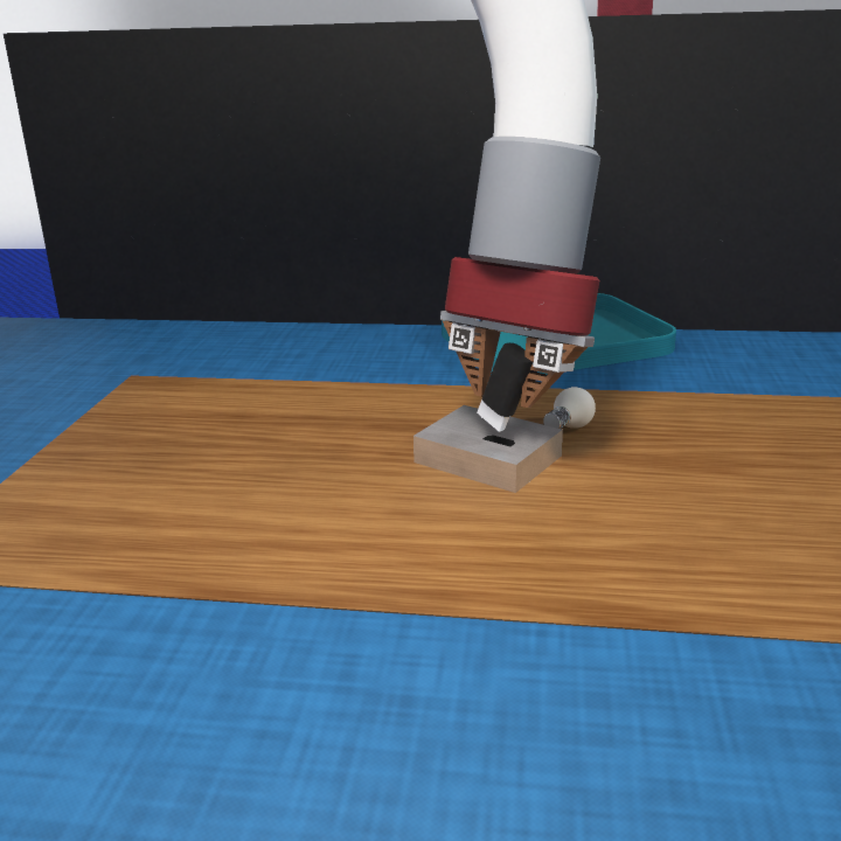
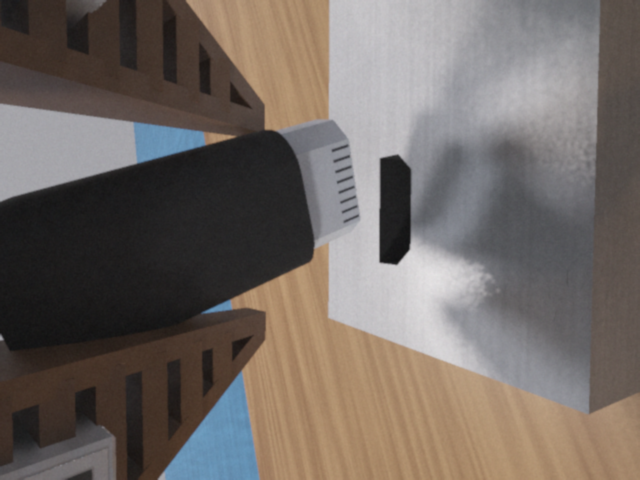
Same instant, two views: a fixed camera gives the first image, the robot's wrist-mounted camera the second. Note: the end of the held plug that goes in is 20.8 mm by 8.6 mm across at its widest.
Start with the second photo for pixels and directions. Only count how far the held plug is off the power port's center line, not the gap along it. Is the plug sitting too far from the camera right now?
Yes
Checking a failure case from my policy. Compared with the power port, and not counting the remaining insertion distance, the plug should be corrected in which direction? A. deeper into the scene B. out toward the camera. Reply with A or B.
B
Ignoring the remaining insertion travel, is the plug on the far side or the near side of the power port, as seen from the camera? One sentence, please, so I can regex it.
It is on the far side.
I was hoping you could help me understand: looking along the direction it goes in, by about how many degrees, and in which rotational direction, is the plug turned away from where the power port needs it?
12° clockwise
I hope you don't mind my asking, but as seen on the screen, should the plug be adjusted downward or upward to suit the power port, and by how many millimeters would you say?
Downward, 5.5 mm
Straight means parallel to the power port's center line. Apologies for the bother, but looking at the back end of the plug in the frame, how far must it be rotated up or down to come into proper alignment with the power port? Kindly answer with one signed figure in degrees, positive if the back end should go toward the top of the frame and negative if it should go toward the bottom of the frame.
+20°
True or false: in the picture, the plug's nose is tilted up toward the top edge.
True
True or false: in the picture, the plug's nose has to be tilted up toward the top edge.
False
